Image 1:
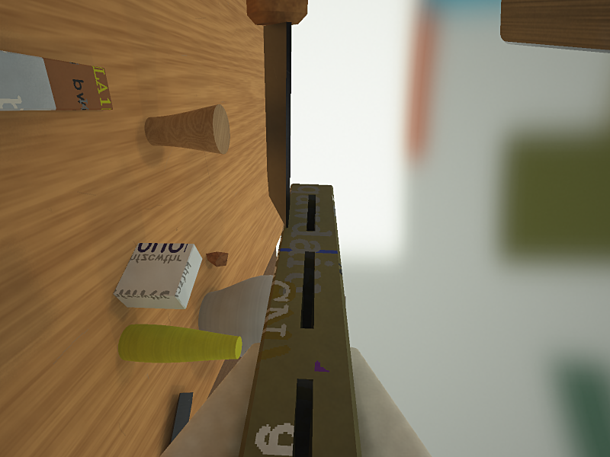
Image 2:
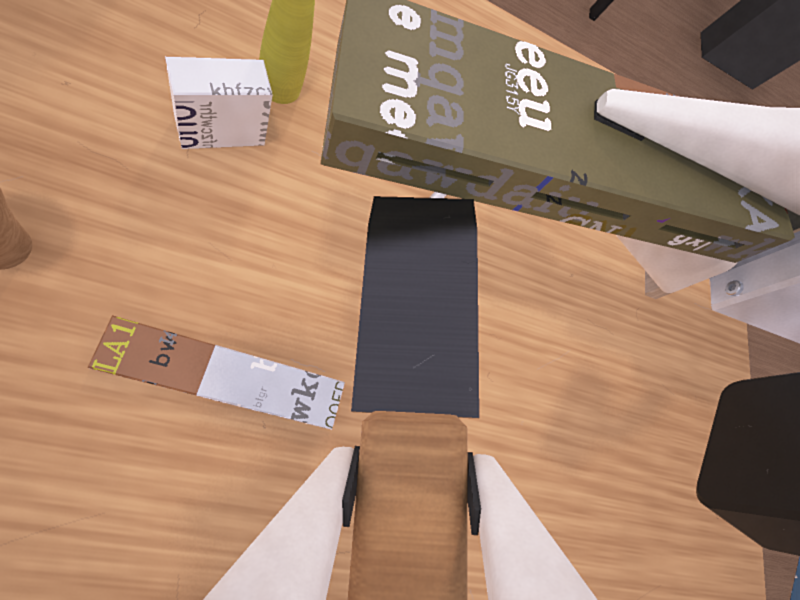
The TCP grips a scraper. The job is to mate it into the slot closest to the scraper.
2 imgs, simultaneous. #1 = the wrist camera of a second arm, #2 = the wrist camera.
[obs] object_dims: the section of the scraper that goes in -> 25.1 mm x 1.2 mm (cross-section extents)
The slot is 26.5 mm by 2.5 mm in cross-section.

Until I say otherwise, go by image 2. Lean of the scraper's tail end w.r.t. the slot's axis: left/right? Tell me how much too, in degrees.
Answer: 0°

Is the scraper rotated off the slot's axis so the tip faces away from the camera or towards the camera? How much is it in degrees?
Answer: 0°

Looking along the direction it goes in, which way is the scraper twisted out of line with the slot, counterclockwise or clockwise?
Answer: It's twisted 19° counterclockwise out of line.

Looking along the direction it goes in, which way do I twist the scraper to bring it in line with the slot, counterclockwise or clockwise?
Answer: Twist it 19° clockwise.

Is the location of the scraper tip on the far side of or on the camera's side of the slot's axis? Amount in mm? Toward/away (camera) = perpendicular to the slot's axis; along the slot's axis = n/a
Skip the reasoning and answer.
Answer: Far side, 10.4 mm

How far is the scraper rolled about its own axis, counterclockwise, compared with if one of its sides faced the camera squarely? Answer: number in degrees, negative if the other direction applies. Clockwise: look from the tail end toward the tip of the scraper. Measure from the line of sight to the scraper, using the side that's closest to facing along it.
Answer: 0

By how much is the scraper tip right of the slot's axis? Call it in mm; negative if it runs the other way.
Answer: -2.7

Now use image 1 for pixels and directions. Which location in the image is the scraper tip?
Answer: (277, 210)

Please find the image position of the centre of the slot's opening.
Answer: (311, 210)

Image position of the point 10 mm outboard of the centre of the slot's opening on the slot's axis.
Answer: (312, 181)

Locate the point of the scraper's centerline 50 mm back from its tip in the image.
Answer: (275, 25)

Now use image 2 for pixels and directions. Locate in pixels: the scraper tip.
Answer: (423, 198)

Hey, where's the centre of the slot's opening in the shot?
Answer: (436, 170)

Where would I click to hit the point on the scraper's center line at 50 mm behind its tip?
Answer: (414, 414)

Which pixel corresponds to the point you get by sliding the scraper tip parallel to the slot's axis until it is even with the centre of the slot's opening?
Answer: (423, 197)

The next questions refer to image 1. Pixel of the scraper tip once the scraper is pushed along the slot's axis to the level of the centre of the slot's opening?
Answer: (277, 210)

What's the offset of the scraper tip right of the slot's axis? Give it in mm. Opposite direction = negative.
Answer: -10.7

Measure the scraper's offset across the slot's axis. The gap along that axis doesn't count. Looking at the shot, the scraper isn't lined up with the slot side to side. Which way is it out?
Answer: Left
